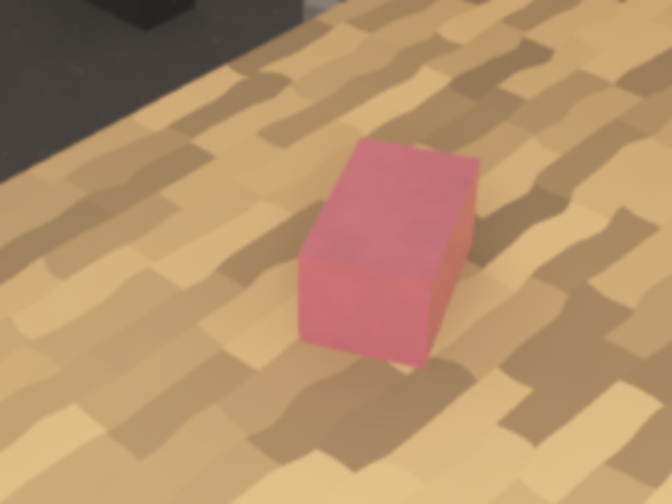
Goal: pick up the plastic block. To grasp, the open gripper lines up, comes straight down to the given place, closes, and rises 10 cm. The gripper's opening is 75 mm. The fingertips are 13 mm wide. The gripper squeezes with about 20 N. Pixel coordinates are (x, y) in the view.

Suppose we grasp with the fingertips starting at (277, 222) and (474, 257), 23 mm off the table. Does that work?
Yes.
